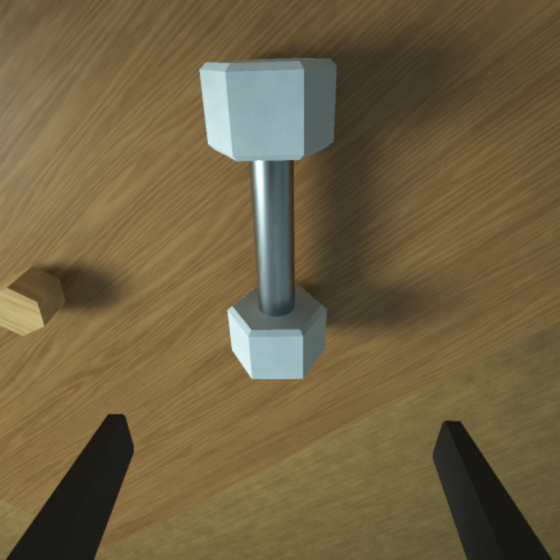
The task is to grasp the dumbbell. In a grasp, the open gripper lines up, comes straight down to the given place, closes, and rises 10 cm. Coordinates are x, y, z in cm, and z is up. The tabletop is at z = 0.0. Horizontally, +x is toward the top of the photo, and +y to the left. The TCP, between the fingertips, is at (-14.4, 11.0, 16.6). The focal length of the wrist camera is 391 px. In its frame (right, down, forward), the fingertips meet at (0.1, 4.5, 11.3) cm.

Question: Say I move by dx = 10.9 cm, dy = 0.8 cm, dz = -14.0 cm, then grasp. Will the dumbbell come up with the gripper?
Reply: No.

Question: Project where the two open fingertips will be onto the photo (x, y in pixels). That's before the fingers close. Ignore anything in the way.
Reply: (173, 13) and (368, 14)
